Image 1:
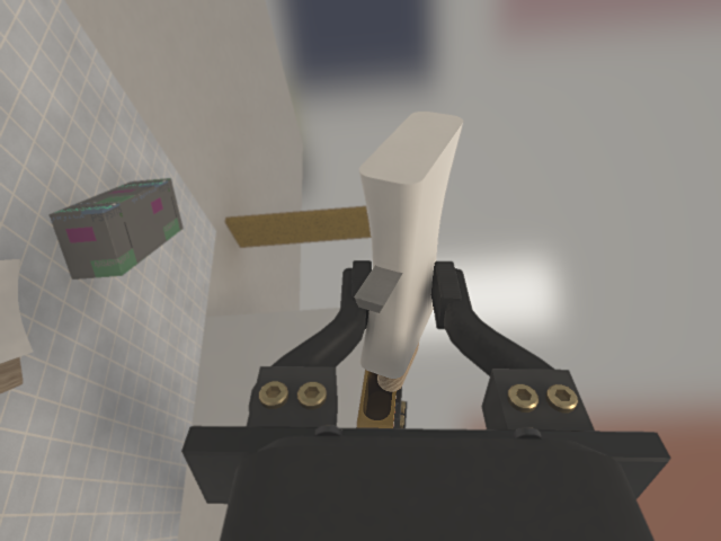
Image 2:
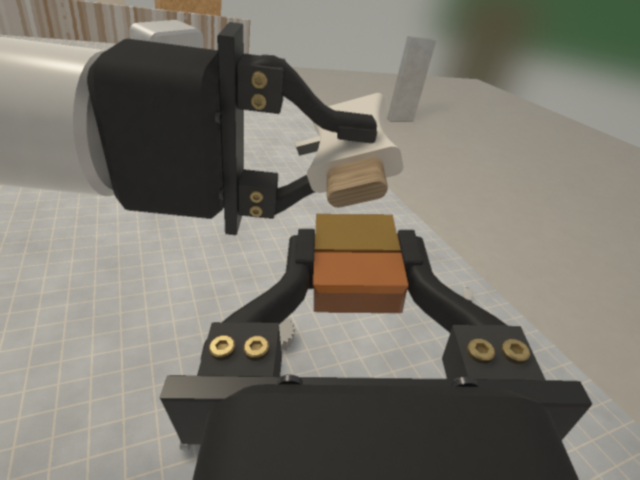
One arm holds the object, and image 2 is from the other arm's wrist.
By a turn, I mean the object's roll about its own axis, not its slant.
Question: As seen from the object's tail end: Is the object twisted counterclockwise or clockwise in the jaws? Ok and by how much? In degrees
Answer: clockwise, 23°
